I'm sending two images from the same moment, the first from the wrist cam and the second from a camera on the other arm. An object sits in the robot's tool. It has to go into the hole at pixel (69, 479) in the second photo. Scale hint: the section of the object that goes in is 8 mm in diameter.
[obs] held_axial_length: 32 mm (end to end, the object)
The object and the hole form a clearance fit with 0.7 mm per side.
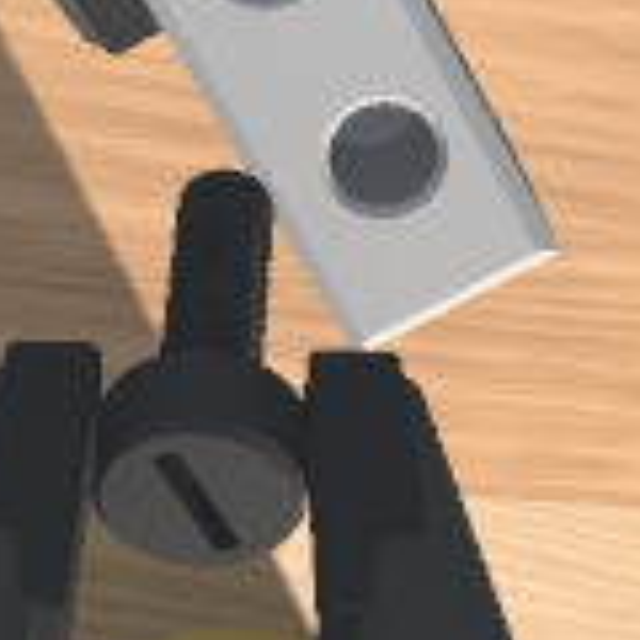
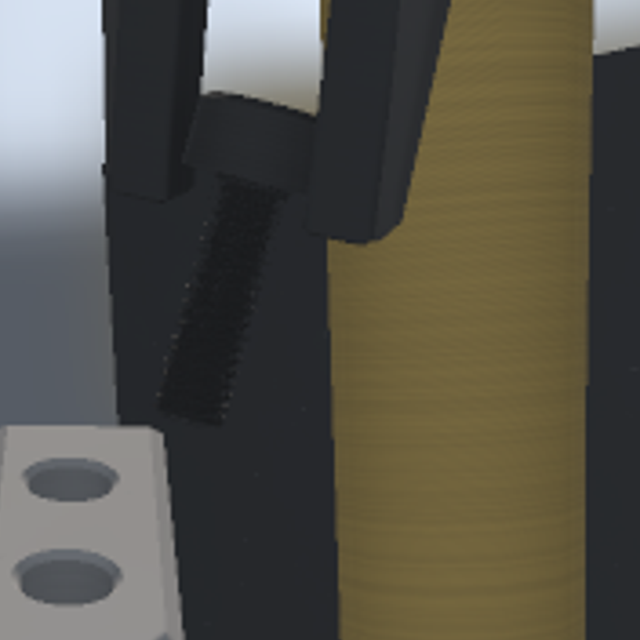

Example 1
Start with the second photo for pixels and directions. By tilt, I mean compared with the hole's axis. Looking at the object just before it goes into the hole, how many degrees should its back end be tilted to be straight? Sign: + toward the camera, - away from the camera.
+16°
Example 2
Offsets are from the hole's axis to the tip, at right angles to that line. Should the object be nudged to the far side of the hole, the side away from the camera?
Yes
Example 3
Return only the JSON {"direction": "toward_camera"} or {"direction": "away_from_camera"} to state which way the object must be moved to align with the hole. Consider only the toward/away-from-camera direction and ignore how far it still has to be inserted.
{"direction": "away_from_camera"}
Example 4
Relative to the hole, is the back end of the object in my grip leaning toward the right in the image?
Yes
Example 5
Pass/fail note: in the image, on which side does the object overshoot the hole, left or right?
Right
